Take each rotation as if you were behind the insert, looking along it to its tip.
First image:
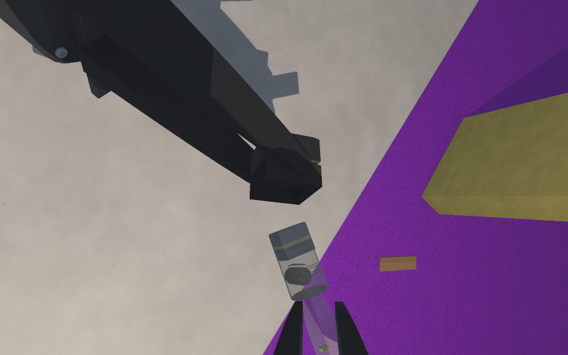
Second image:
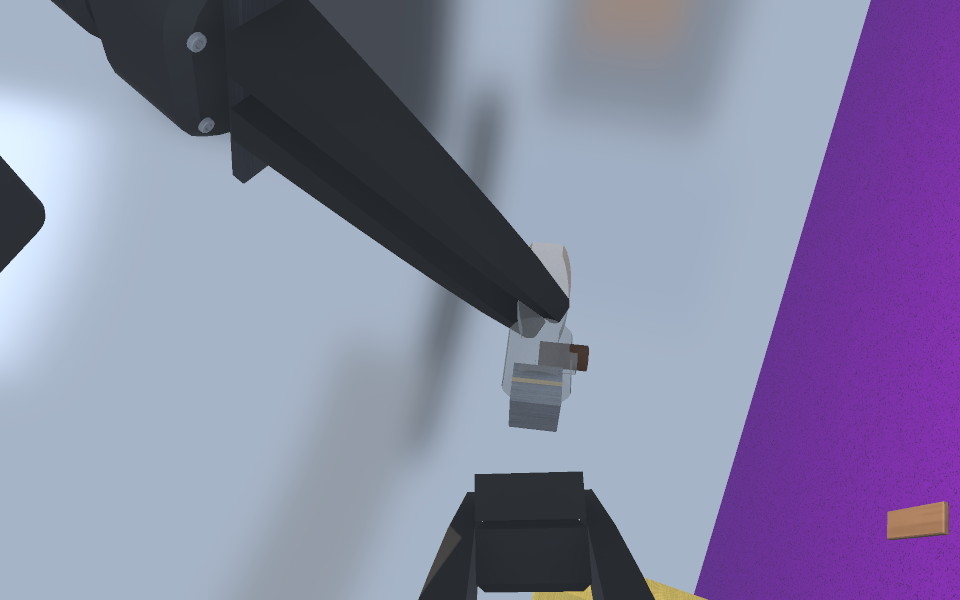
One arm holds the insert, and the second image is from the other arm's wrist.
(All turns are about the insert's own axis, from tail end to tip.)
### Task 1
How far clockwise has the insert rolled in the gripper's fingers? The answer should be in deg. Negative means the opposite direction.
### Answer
26
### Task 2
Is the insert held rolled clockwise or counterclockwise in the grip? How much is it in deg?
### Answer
26 degrees clockwise
